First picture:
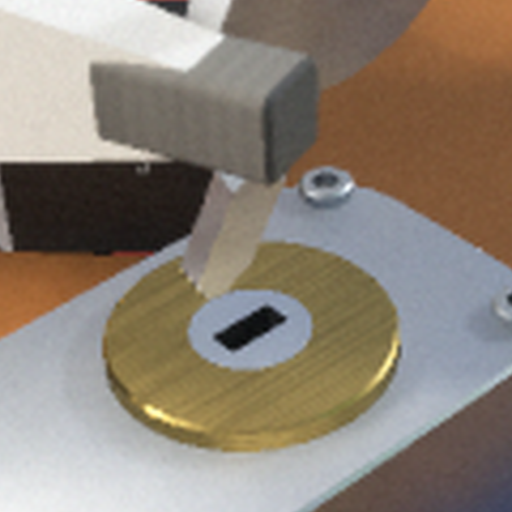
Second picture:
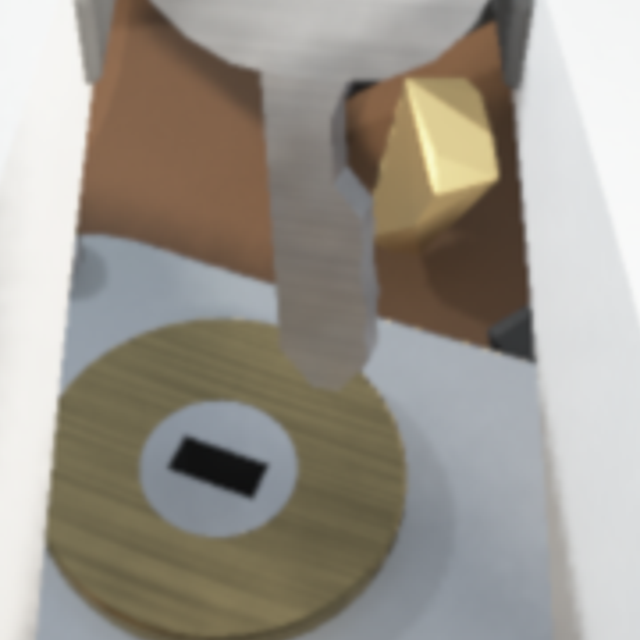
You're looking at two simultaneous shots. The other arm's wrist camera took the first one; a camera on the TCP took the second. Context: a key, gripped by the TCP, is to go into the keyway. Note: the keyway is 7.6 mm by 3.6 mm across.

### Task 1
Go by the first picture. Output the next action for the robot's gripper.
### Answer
Swing the key's top 19° to the left and 9° away from the viewer, pivoting on its leading end. Move the key 3.9 mm to the right and 8.0 mm away from the viewer. Then slide it straight in.
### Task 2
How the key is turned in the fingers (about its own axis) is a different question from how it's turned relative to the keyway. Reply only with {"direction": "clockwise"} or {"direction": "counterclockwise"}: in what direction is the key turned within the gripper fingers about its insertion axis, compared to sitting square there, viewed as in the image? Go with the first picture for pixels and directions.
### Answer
{"direction": "clockwise"}
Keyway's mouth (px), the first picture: (250, 328)
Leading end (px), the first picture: (206, 286)
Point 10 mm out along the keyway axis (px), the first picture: (244, 251)
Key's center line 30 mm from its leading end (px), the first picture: (302, 42)
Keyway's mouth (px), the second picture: (218, 467)
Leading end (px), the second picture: (331, 378)
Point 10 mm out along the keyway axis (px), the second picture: (212, 404)
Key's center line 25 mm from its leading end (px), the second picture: (317, 71)
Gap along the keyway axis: 12.3 mm
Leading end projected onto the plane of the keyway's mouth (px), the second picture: (327, 457)
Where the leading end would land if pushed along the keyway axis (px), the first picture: (216, 383)
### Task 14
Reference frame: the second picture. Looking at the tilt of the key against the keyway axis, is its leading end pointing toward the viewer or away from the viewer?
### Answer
Toward
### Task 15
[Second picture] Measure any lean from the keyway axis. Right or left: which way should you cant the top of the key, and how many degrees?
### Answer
Right, 3 degrees
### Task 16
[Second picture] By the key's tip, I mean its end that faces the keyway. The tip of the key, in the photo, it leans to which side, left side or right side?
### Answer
right
